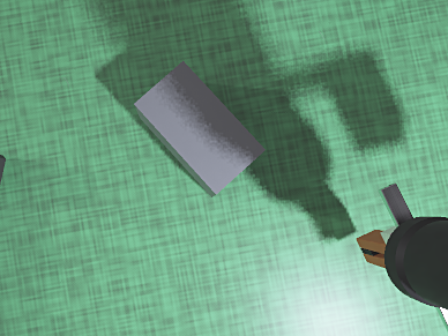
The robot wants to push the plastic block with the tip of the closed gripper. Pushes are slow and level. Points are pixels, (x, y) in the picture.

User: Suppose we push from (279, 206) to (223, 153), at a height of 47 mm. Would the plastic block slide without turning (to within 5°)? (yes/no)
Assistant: yes
